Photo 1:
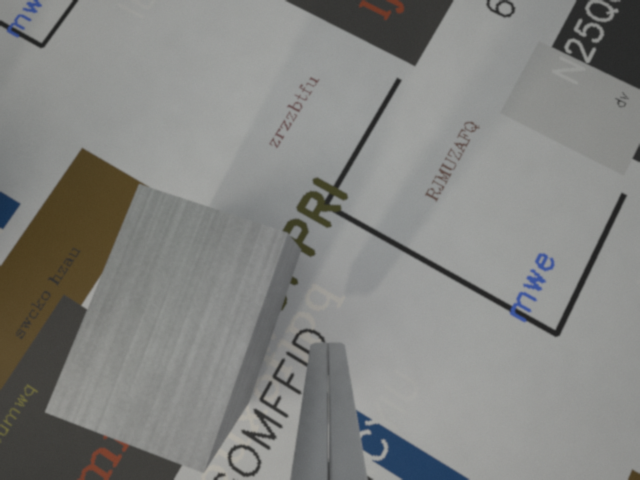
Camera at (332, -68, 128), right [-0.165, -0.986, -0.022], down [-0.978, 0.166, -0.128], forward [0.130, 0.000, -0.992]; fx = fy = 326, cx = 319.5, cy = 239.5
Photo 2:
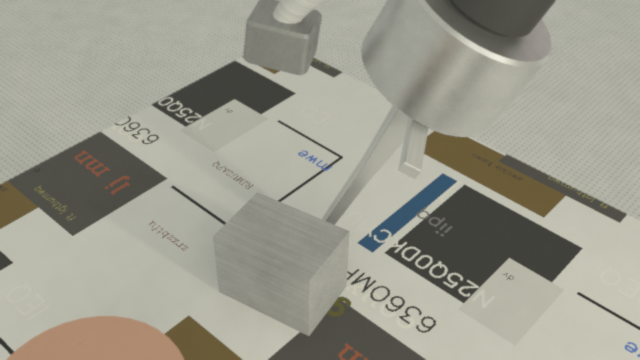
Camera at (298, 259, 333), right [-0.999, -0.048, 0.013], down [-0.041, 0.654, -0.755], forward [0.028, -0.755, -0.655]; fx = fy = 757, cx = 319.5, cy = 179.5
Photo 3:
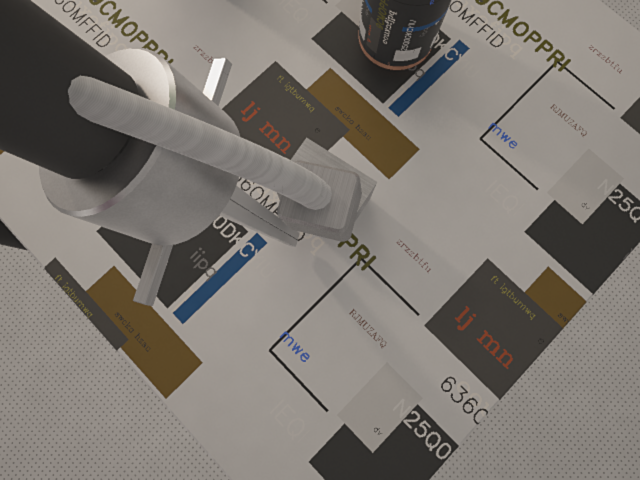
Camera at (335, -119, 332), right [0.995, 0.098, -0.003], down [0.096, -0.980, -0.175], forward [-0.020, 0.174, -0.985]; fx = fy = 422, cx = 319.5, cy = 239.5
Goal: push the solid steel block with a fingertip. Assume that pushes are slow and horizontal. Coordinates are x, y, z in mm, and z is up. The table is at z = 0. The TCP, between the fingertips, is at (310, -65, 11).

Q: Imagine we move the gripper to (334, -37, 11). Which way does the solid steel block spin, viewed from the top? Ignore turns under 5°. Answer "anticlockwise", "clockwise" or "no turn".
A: anticlockwise

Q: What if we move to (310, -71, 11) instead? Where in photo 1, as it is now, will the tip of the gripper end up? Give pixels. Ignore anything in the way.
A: (346, 344)

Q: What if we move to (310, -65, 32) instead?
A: (327, 362)
